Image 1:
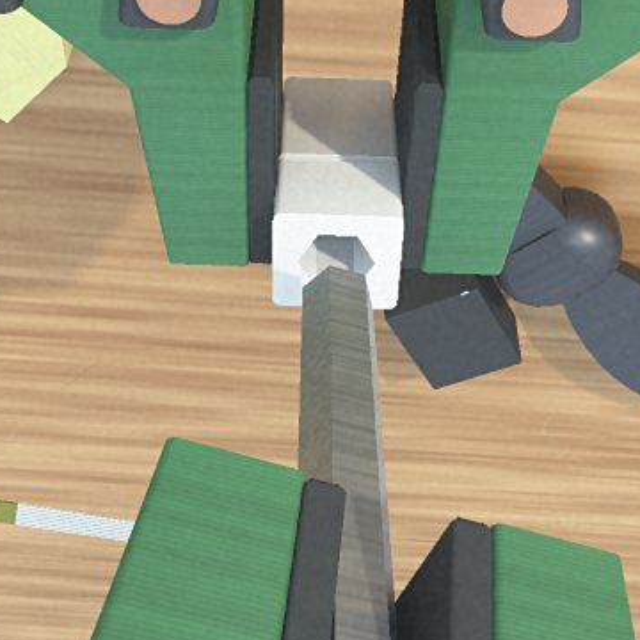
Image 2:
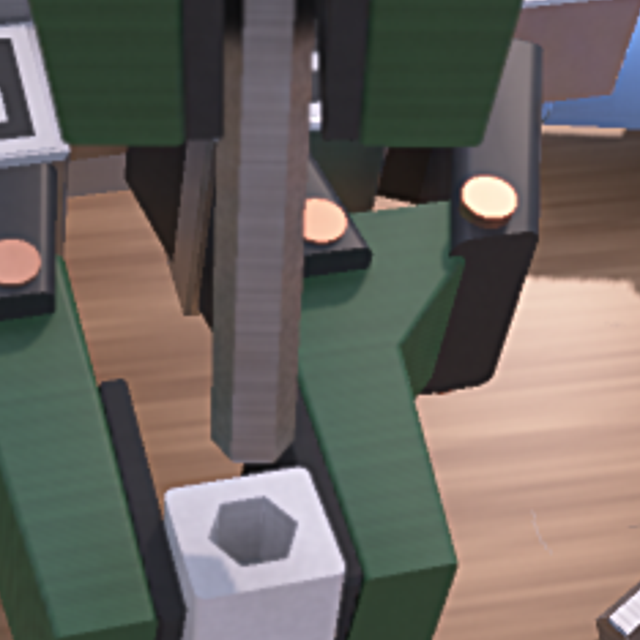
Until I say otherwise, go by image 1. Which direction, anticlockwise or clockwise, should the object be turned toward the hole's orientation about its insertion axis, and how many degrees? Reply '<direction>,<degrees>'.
anticlockwise,15.5
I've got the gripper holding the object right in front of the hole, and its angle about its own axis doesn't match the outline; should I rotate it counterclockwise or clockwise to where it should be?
Rotate it 15.5° counterclockwise.
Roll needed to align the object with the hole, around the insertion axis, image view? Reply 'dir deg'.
ccw 15.5
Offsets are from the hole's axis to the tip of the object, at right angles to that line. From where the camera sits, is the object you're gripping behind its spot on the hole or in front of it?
In front
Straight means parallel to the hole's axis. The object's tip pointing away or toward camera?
away
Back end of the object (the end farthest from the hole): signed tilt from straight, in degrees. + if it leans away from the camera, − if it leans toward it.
-9.2°
